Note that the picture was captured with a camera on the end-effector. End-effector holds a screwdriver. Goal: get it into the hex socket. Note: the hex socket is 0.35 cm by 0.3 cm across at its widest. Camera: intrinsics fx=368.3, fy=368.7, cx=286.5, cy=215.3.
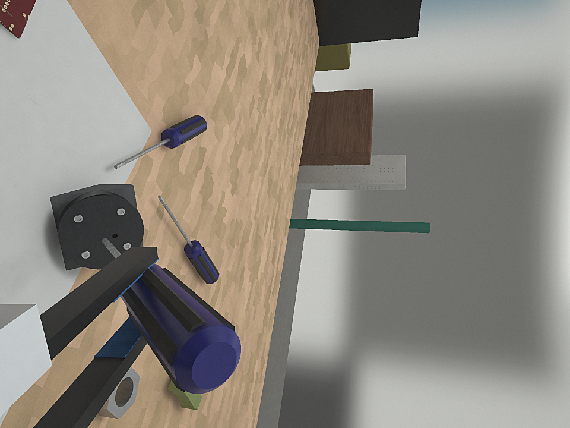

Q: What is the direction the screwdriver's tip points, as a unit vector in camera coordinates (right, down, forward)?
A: [-0.59, -0.16, 0.79]

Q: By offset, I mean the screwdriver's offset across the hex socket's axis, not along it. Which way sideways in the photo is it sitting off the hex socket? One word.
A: left

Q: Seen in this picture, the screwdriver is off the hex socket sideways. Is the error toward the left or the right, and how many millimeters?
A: Toward the left, 6.1 mm

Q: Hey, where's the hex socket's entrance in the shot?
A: [114, 235]

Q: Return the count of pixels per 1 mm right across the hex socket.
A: 1.7

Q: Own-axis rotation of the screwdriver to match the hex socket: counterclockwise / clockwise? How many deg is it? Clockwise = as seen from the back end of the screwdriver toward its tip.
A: Can't tell exactly from this view: probably between 39 deg clockwise and 10 deg counterclockwise. A closer look or another angle would help.

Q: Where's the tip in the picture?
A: [104, 240]

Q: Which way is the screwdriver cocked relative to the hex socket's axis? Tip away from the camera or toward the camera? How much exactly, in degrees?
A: 0 deg

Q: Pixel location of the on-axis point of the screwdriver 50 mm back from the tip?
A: [126, 265]

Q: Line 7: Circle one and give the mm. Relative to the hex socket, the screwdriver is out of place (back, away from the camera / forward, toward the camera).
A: Forward, toward the camera, 10.6 mm

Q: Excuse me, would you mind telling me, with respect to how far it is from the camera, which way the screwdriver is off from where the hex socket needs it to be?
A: Too near the camera

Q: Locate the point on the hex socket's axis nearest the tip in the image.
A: [124, 251]

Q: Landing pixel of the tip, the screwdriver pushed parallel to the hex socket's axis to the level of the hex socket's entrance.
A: [97, 226]

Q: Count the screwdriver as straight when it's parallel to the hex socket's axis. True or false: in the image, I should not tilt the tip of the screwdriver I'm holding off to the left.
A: True

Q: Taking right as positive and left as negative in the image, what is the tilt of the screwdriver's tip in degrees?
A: -4°
